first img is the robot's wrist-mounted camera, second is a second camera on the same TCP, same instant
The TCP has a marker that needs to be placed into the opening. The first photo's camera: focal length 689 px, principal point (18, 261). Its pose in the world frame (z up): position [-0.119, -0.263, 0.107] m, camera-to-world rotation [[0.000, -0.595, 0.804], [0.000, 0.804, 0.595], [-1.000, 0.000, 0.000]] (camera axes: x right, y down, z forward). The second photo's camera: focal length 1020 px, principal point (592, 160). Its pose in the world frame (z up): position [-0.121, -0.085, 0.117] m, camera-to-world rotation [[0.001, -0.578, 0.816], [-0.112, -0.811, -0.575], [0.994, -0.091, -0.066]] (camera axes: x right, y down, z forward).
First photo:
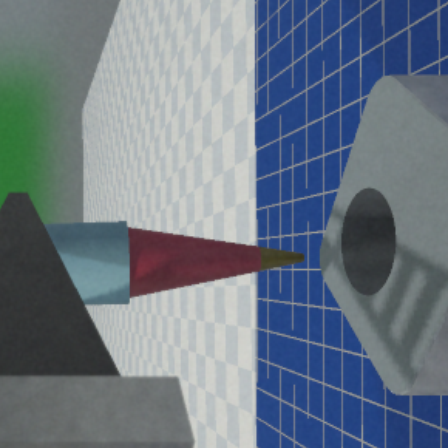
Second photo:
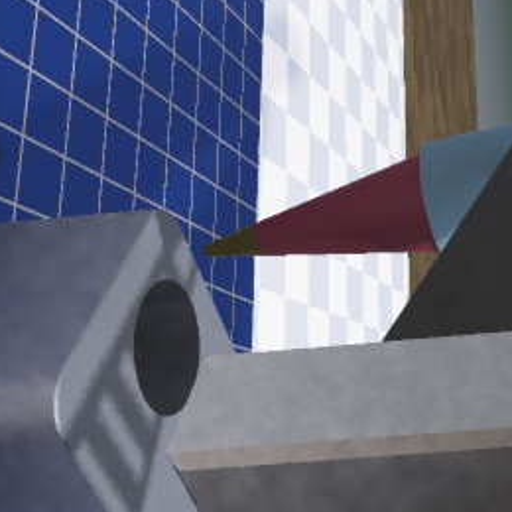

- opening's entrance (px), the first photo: (366, 241)
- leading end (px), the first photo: (303, 257)
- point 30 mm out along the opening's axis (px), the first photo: (207, 241)
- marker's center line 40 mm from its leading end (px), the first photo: (109, 263)
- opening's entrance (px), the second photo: (168, 346)
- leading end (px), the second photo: (206, 250)
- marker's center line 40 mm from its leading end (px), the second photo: (462, 195)
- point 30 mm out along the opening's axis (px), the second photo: (364, 331)
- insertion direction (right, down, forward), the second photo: [-0.99, 0.09, 0.07]
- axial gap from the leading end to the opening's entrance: 6.4 mm
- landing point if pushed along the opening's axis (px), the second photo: (165, 254)
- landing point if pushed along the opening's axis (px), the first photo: (333, 257)
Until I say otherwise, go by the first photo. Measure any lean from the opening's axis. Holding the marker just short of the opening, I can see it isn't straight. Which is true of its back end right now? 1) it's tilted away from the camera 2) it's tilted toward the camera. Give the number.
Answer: 1
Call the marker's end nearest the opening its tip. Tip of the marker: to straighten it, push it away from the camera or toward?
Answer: Away
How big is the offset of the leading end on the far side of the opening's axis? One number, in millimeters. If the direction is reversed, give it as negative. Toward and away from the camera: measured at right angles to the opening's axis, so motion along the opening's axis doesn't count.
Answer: +13.5
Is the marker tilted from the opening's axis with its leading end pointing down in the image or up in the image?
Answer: up
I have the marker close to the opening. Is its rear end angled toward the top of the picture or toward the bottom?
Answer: Bottom
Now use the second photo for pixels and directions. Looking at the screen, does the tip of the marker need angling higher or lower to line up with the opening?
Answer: Higher
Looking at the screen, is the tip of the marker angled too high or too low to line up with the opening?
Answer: Too low
